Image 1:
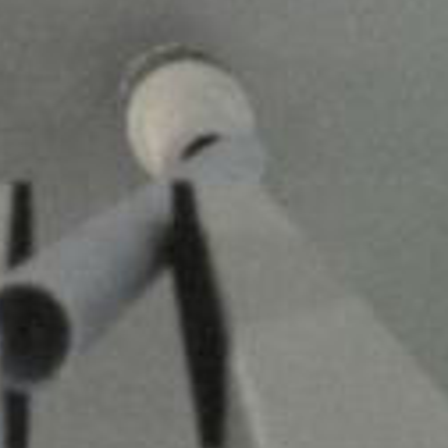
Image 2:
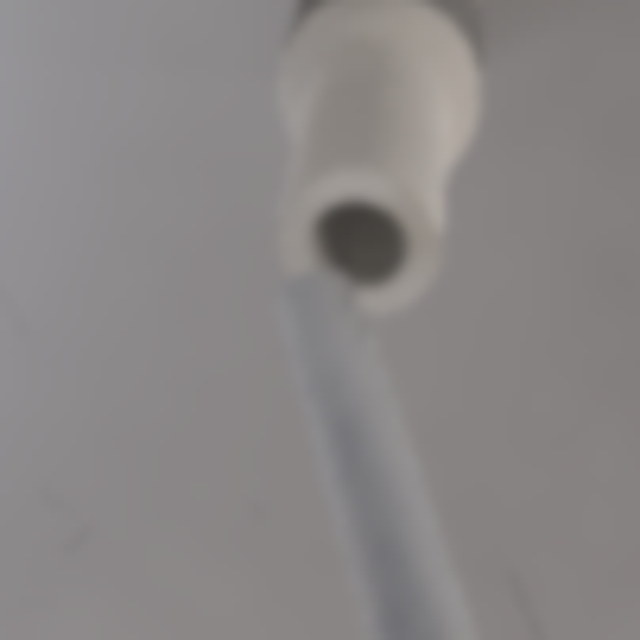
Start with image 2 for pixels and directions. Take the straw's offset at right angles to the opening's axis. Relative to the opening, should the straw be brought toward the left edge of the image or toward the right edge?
It should be brought toward the right edge.
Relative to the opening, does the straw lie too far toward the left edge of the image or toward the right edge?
It lies too far toward the left edge.
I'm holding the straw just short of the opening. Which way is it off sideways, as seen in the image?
Left.
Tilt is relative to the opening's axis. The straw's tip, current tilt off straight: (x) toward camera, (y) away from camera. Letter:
x
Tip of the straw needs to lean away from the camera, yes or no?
Yes
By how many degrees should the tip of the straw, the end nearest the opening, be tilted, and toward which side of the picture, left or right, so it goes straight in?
15° to the right
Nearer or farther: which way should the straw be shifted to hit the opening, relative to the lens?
Nearer
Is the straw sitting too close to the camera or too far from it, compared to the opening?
Too far
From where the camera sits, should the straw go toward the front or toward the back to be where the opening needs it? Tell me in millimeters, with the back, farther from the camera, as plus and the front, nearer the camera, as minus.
-3.3 mm
